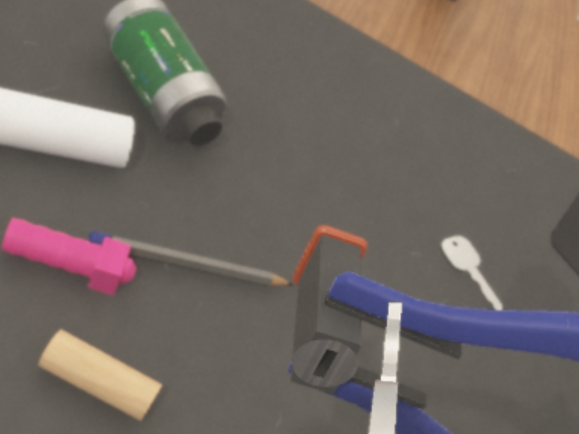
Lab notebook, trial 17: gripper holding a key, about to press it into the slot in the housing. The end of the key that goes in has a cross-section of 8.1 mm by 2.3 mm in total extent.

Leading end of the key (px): [395, 306]
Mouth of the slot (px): [325, 363]
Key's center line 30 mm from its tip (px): [386, 409]
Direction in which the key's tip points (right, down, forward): [0.08, -0.51, 0.86]
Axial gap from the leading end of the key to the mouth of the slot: 7.8 mm
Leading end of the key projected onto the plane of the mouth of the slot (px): [394, 280]
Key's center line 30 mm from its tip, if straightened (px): [401, 427]
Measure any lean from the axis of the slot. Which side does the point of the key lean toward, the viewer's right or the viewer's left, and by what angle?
The viewer's right, 5°
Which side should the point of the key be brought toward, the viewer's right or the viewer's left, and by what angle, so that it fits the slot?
The viewer's left, 5°
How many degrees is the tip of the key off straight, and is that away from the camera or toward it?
8°, away from the camera
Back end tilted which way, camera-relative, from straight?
Toward the camera.
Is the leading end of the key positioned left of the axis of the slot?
No
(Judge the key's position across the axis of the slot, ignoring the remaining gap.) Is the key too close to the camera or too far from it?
Too close
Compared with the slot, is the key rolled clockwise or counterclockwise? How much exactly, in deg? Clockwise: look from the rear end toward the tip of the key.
Counterclockwise, 22°
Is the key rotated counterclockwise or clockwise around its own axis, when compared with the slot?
Counterclockwise
